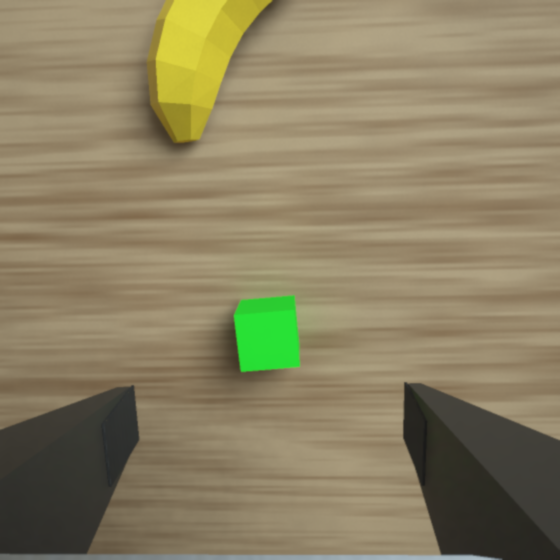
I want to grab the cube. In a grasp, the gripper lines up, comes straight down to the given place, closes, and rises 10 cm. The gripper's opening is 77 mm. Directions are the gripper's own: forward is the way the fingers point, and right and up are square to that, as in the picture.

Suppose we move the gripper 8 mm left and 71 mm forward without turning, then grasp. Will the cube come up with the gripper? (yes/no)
no
